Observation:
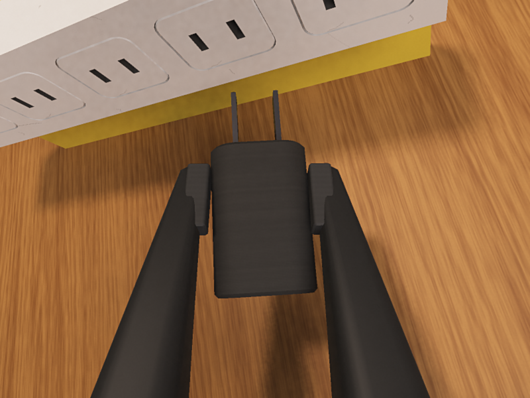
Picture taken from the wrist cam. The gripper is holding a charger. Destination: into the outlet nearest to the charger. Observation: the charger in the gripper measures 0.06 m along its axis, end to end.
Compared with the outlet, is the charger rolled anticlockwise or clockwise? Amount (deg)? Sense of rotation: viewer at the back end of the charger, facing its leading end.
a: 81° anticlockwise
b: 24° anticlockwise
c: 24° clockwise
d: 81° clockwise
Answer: c

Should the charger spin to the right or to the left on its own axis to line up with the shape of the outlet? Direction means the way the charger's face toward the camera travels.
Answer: left

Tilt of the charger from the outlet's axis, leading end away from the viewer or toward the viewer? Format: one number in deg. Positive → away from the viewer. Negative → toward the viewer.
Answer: -3

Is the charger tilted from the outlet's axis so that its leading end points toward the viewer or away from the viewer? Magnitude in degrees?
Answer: toward, 3°

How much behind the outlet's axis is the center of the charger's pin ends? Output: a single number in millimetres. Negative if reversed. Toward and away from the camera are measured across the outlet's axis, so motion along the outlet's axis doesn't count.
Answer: 7.2

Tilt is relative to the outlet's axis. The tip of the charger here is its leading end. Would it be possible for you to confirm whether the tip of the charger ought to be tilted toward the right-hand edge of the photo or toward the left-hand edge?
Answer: It ought to be tilted toward the right-hand edge.
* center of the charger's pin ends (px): (254, 95)
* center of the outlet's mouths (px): (217, 36)
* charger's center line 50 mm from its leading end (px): (264, 258)
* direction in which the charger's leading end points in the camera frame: [-0.06, -0.97, 0.23]
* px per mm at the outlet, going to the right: 3.3
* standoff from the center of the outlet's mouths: 15.5 mm
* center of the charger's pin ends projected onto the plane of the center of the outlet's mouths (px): (253, 53)
